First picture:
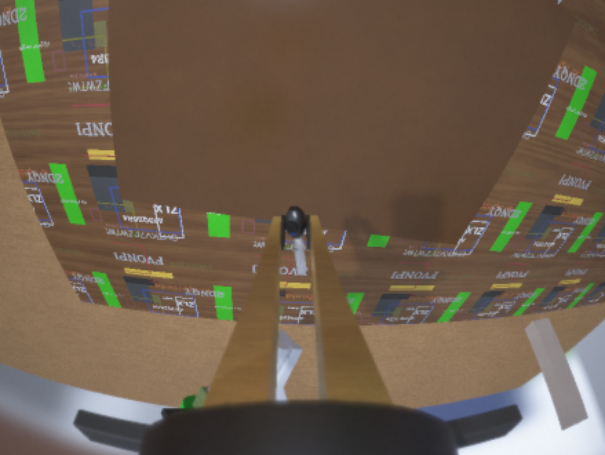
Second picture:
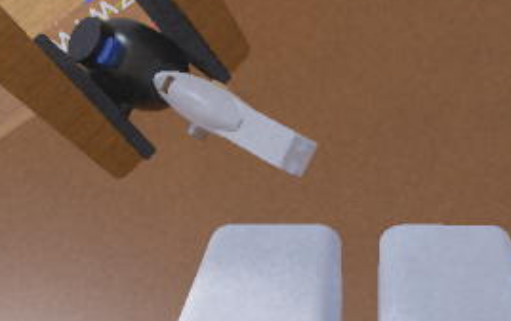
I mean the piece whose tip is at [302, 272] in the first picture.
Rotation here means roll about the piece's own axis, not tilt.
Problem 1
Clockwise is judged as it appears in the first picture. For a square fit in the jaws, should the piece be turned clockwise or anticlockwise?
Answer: anticlockwise

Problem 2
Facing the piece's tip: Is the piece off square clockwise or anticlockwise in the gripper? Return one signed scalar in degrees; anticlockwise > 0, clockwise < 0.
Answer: 18

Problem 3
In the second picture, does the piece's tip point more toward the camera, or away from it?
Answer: toward
